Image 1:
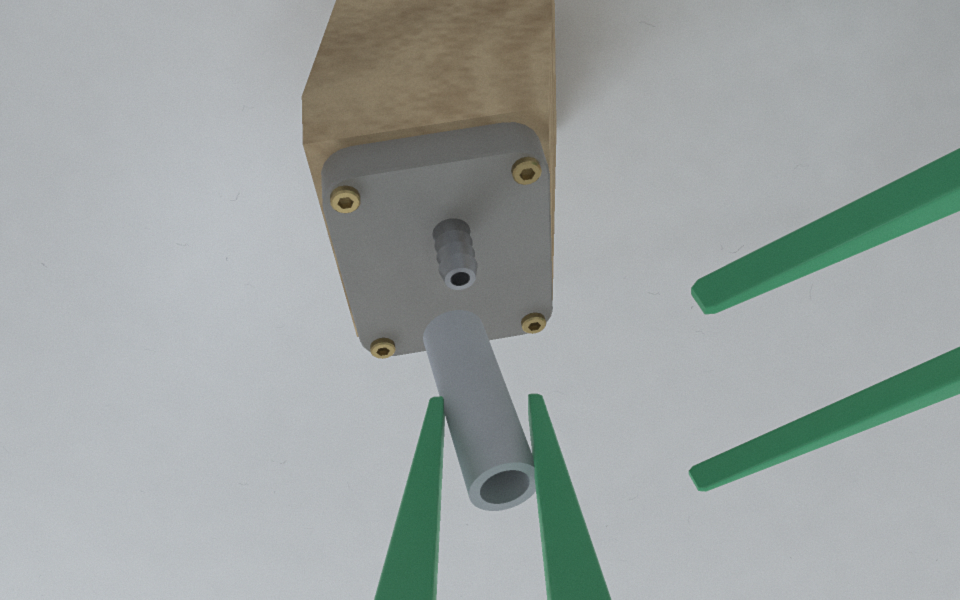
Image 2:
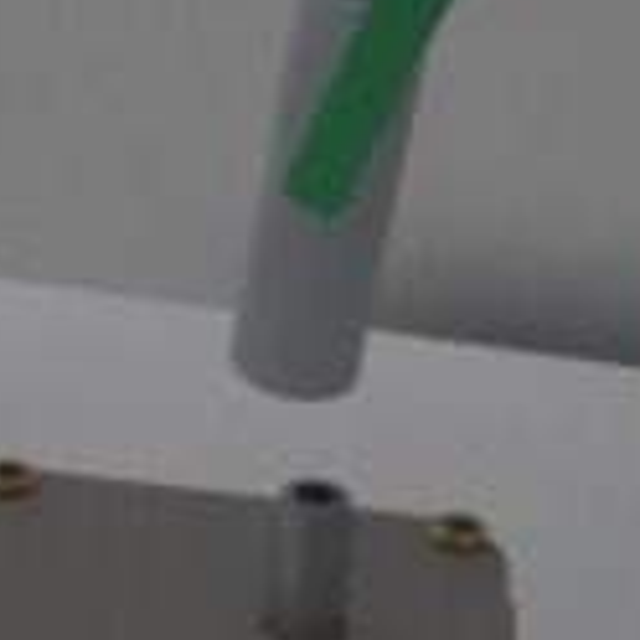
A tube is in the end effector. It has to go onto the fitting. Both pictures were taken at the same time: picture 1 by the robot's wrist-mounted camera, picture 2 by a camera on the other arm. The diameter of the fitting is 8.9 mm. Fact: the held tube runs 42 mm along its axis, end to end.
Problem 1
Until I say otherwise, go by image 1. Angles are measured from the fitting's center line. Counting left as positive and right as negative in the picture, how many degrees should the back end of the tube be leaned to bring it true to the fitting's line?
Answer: 6°

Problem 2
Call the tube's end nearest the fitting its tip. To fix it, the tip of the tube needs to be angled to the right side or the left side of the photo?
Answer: It needs to be angled to the right side.

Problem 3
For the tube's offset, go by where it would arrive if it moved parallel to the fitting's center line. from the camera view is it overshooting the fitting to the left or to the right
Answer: to the left

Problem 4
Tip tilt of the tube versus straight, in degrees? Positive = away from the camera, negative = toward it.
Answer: +6°

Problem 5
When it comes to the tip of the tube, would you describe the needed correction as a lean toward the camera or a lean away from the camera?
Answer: Toward

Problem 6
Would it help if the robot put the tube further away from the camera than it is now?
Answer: No
